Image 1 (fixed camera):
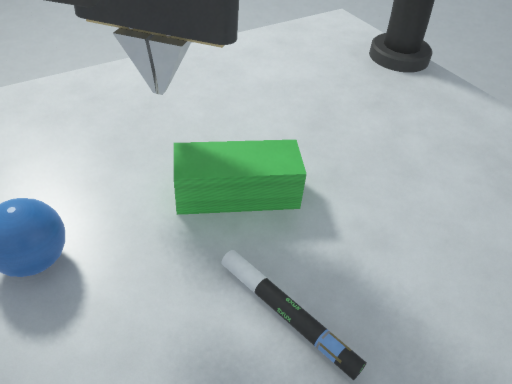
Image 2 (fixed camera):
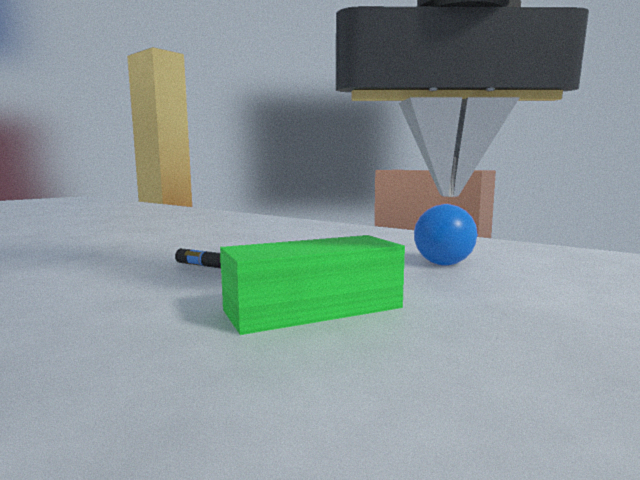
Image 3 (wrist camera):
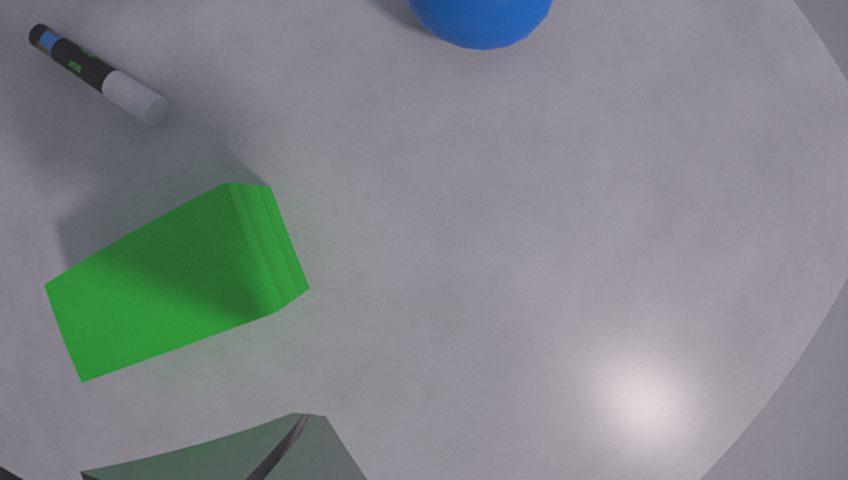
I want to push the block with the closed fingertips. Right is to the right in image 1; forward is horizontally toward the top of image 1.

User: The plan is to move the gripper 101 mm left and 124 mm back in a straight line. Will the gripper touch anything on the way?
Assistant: No
